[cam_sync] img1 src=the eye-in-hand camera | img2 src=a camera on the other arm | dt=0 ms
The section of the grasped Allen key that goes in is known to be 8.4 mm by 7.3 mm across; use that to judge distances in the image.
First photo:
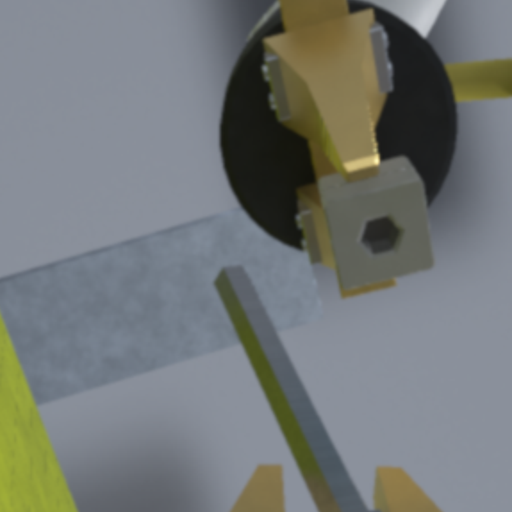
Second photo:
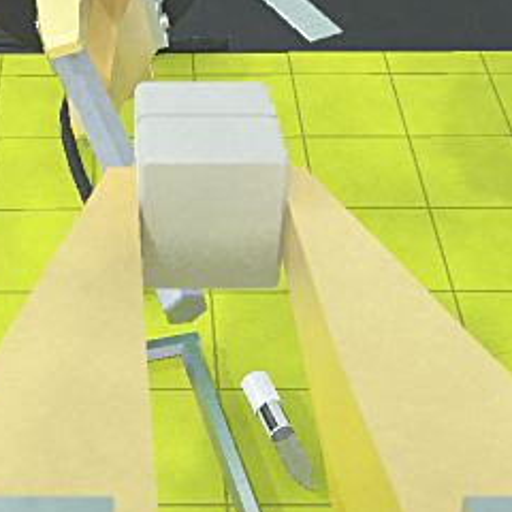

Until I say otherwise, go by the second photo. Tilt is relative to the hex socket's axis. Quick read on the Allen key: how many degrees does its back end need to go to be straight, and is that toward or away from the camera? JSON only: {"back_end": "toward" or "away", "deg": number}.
{"back_end": "away", "deg": 15}
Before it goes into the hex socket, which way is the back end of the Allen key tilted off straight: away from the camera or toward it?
The back end is tilted 15° toward the camera.
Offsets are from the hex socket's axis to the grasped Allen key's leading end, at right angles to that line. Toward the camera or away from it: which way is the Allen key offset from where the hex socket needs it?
Away
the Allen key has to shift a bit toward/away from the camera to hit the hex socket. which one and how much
toward, 33 mm
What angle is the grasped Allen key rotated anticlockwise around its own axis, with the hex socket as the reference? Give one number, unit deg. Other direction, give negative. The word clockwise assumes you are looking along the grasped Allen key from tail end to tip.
-15
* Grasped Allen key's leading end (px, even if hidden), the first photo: (231, 279)
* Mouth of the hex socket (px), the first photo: (380, 236)
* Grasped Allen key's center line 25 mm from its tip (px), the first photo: (262, 343)
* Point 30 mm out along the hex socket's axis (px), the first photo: (398, 280)
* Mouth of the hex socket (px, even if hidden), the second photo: (199, 144)
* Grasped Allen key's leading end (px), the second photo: (187, 311)
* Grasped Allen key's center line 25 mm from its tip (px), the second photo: (142, 214)
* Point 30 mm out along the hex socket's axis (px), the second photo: (187, 65)
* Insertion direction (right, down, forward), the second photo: [0.00, 0.51, -0.86]
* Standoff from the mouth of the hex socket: 0.003 m
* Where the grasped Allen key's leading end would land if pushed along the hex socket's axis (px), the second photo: (188, 320)
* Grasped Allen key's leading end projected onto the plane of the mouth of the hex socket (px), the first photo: (231, 275)
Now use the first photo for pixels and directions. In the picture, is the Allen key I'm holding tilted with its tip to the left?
Yes
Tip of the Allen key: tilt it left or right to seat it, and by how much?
Right by 13°
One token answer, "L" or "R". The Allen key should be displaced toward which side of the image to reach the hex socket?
R
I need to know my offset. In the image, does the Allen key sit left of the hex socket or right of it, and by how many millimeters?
Left of it, 34 mm
